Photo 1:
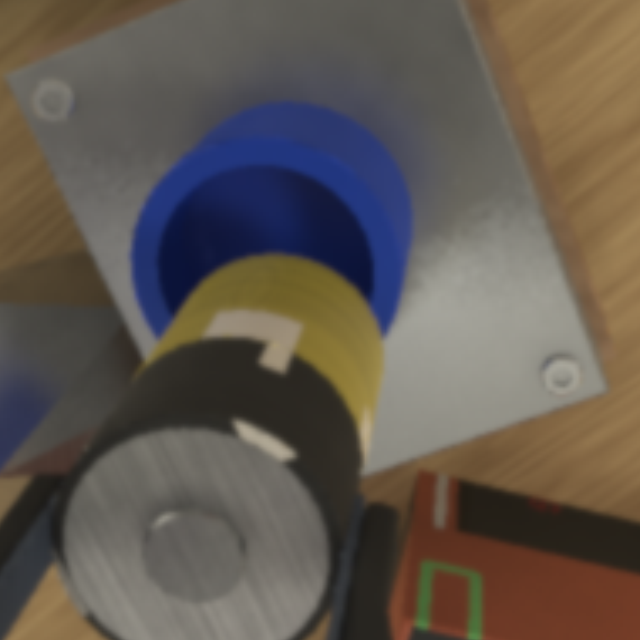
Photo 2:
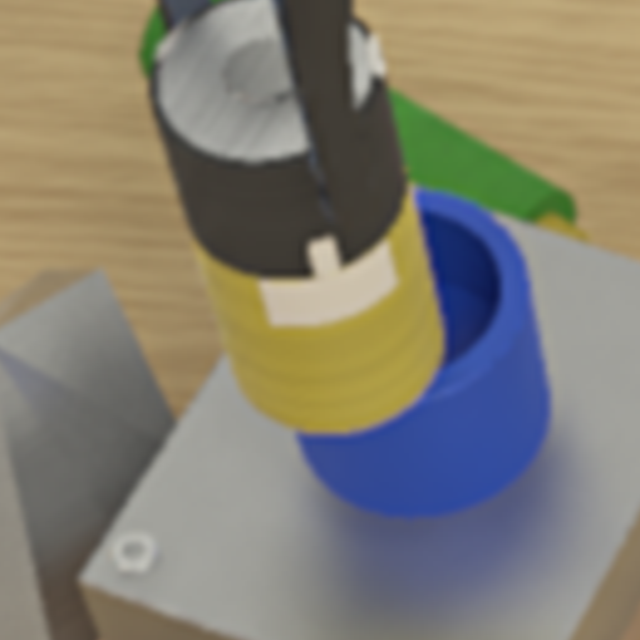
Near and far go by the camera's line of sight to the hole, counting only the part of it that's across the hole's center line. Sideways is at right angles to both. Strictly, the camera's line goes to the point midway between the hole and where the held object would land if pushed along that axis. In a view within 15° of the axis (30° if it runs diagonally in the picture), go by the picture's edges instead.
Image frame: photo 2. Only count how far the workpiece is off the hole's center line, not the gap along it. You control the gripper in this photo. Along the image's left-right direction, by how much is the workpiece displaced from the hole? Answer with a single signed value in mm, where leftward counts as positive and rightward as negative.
+8.5 mm
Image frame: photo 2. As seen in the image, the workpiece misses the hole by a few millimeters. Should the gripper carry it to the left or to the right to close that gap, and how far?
To the right, 8.5 mm
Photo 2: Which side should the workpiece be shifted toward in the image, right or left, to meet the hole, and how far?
Right, 8.5 mm
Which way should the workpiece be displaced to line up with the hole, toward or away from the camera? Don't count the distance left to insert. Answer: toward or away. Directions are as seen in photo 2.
away
